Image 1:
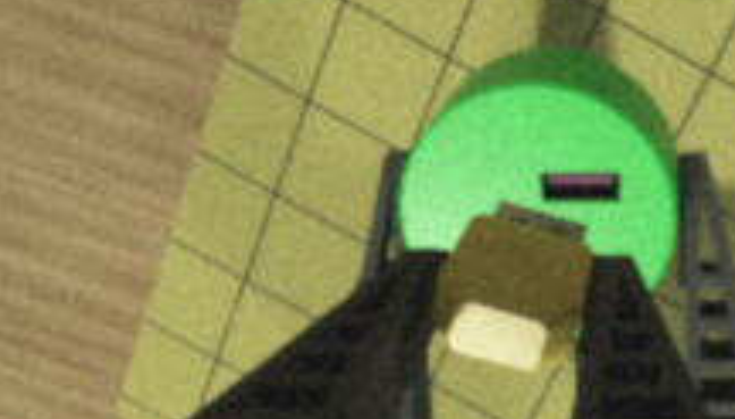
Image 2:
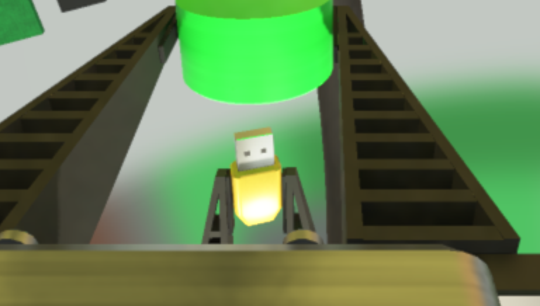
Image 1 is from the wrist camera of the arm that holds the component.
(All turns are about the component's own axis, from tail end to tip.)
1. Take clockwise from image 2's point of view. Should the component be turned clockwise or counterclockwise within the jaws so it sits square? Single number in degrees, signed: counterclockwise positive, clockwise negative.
-15
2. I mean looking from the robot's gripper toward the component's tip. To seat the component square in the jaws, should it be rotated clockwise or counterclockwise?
Counterclockwise
